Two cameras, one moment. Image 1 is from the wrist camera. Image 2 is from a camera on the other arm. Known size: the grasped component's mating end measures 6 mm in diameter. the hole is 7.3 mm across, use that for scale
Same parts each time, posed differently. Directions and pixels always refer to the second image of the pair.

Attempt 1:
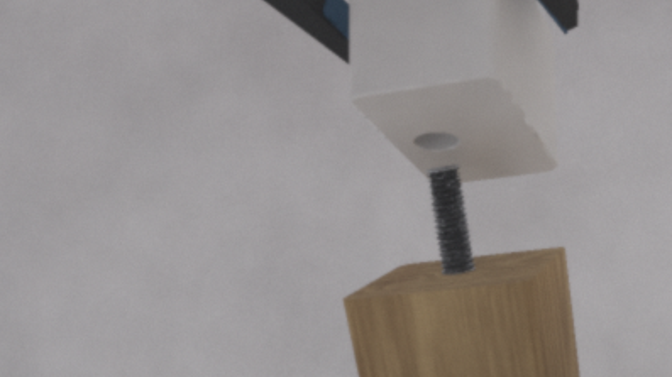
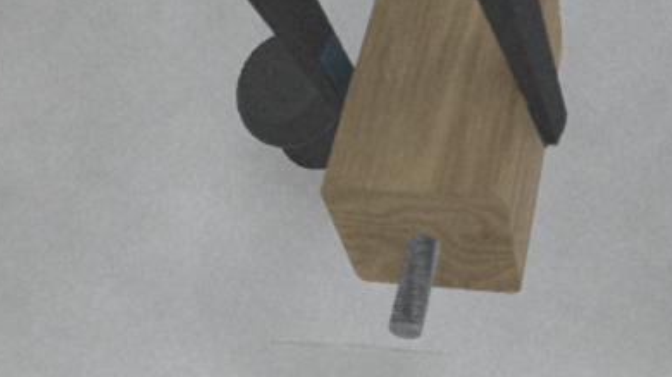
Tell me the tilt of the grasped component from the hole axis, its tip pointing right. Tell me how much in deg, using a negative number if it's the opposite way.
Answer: -6
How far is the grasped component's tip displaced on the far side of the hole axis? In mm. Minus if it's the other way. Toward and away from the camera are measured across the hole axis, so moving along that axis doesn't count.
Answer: 3.2
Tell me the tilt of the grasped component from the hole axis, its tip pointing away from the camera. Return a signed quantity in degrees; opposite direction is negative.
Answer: -26
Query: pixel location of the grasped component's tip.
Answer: [404, 331]
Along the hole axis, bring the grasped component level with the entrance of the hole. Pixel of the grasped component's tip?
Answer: [402, 350]

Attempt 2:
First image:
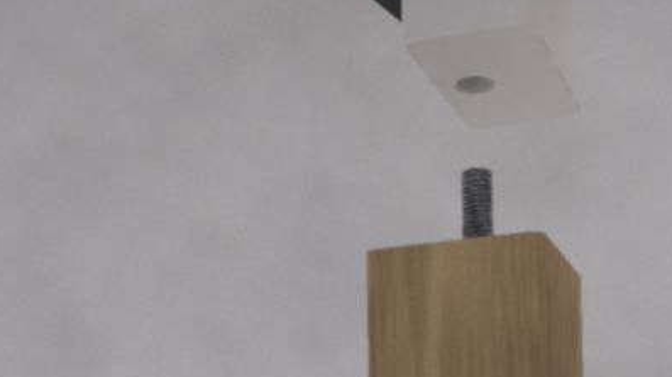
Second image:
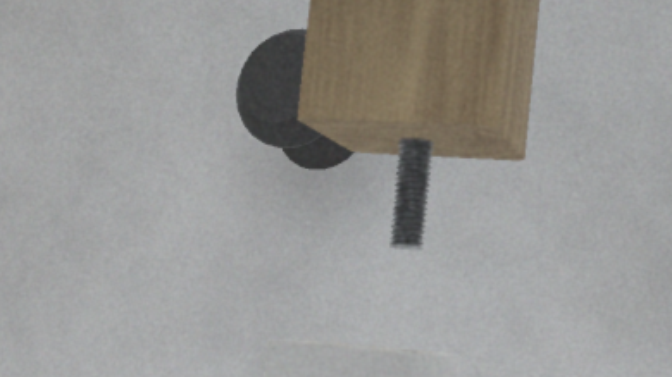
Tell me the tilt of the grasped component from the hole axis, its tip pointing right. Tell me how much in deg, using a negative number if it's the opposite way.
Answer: 0
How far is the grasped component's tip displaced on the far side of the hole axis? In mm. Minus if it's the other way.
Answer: 0.0
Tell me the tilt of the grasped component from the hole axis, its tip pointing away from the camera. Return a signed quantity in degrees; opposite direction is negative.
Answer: 0
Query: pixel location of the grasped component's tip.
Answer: [406, 248]
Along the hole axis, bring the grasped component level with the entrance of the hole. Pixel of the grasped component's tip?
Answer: [396, 349]
